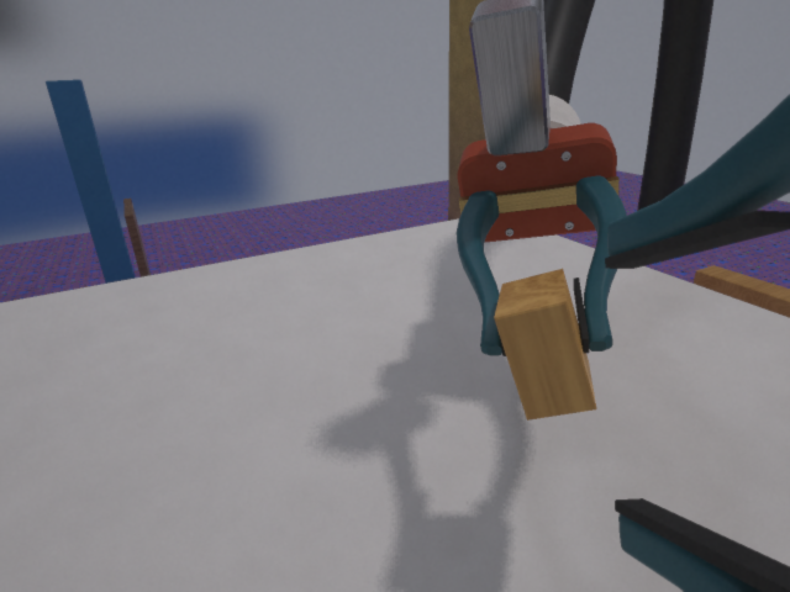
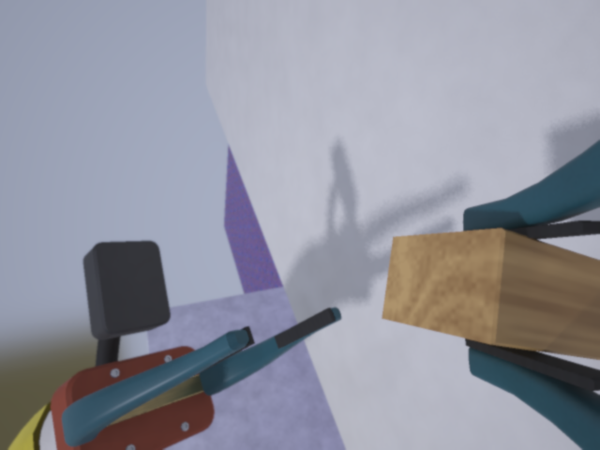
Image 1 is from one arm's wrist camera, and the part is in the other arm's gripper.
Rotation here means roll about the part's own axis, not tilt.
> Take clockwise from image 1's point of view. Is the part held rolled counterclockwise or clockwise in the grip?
Counterclockwise
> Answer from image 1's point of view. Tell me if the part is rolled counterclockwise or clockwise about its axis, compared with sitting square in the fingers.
Counterclockwise
